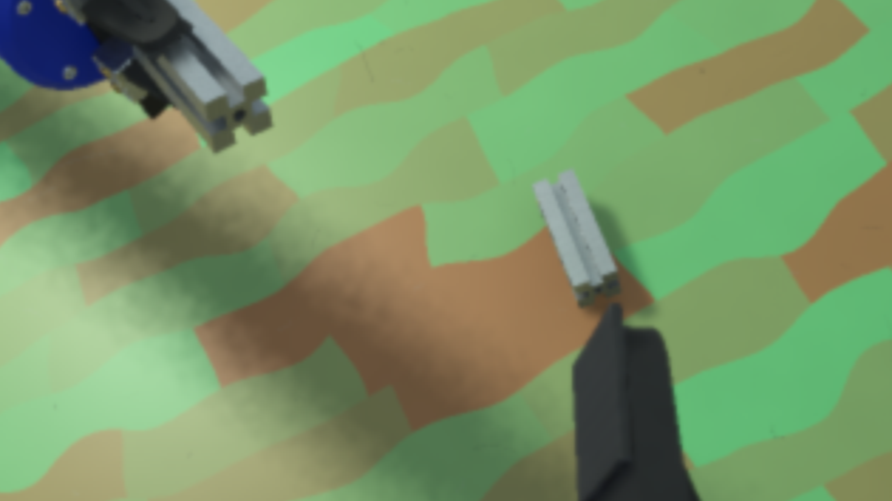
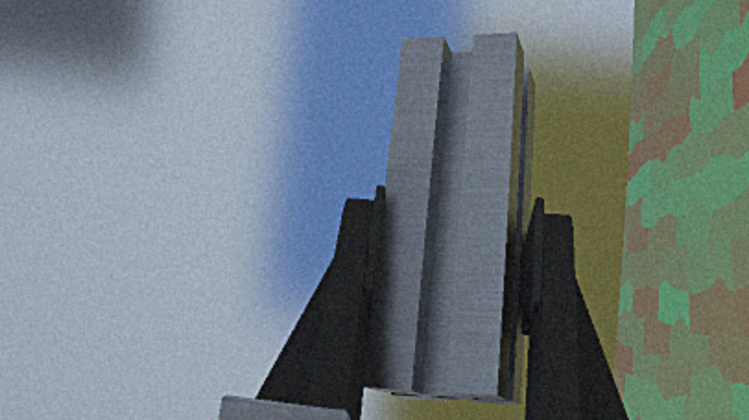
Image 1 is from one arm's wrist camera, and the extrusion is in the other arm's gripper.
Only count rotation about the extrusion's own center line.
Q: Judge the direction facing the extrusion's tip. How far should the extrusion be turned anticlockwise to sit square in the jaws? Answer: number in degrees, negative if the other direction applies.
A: 15
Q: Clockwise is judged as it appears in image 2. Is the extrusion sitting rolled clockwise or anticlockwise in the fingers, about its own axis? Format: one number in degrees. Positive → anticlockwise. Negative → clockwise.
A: 15
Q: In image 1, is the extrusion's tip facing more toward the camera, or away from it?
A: Toward
